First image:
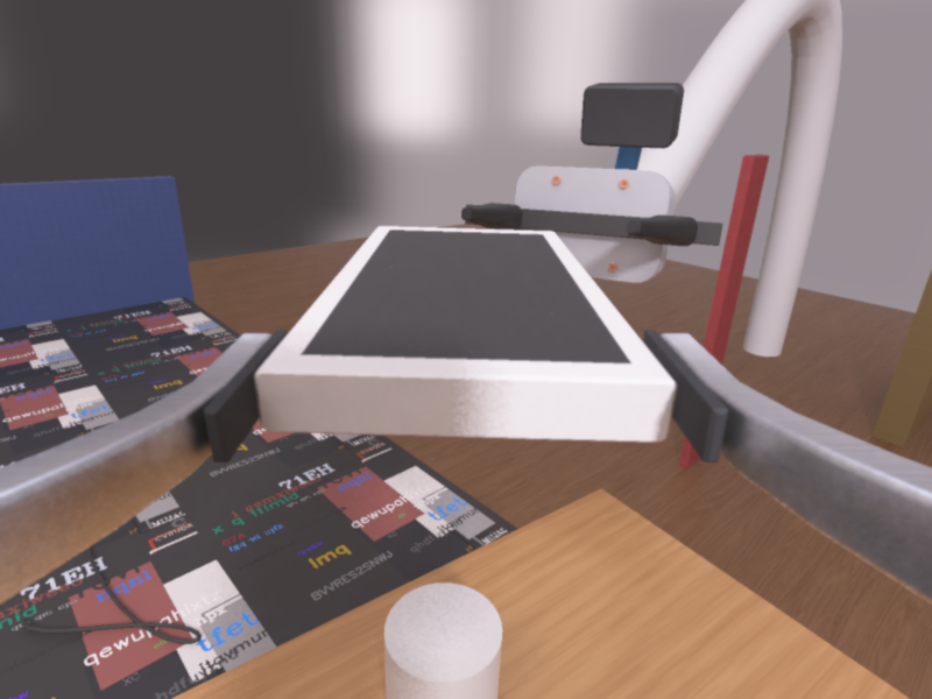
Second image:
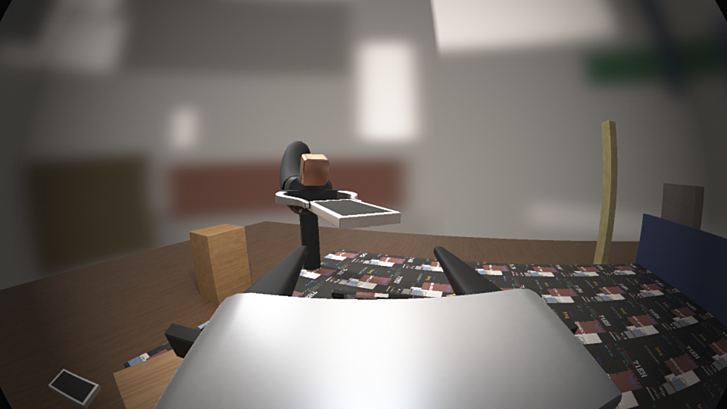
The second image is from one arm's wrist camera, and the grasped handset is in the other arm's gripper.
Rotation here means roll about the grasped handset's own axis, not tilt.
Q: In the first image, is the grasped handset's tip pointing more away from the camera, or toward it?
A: away
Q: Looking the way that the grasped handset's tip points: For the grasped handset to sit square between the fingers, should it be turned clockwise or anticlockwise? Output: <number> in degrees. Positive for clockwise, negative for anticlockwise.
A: -1.7
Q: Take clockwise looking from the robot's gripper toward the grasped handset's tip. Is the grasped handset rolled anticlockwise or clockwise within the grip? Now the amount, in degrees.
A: 1.7° clockwise
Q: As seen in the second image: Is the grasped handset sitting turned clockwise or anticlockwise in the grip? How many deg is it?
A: 1.7° anticlockwise
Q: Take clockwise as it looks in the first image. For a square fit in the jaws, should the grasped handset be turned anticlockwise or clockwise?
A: anticlockwise
